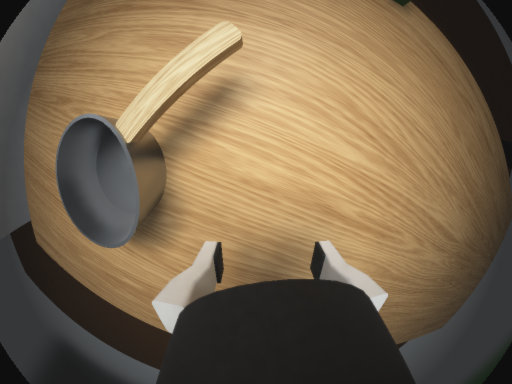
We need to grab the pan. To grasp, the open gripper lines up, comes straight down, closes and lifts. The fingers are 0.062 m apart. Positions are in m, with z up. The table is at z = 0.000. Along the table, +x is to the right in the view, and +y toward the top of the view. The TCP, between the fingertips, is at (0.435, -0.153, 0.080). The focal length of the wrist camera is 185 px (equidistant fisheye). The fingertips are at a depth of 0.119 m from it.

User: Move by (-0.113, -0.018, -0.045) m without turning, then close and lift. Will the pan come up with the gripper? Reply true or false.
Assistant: false
